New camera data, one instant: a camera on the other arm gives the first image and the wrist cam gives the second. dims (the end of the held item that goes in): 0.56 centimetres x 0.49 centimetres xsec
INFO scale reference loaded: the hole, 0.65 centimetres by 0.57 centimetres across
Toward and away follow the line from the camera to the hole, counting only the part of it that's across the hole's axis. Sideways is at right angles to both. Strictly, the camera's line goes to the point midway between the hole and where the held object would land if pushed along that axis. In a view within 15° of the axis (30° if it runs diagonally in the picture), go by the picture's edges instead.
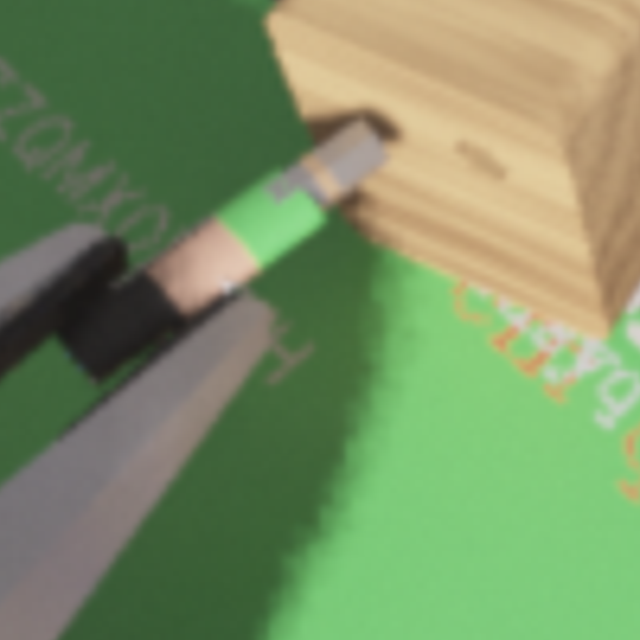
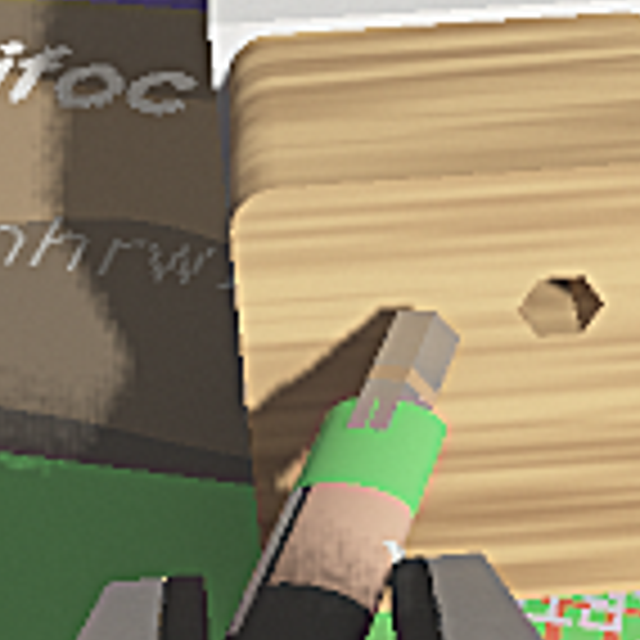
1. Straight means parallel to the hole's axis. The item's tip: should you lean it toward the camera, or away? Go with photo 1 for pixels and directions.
away

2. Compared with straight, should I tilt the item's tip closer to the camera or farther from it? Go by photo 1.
Farther from the camera.

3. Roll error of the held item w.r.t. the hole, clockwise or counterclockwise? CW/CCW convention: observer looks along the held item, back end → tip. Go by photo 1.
Counterclockwise

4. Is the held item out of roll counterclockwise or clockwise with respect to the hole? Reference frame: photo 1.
Counterclockwise

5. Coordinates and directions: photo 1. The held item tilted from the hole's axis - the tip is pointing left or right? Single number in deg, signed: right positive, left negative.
18.3

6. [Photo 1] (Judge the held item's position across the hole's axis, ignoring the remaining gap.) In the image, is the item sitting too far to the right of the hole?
No
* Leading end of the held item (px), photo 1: (374, 140)
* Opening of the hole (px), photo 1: (480, 159)
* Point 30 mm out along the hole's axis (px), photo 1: (321, 391)
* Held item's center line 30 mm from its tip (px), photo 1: (133, 316)
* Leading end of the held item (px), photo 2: (424, 335)
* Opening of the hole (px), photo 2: (560, 307)
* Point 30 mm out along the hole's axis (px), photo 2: (632, 618)
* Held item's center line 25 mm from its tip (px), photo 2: (313, 595)
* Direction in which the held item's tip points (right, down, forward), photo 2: [0.30, -0.57, 0.77]
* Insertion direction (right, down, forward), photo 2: [-0.07, -0.56, 0.82]
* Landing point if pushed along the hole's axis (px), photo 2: (419, 304)
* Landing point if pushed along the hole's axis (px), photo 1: (392, 115)

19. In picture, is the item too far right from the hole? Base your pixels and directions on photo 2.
No

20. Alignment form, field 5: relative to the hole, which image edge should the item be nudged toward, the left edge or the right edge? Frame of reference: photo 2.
Right edge

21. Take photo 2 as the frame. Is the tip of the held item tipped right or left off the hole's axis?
Right

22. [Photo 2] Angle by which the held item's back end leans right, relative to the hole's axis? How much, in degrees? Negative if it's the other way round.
-21.2
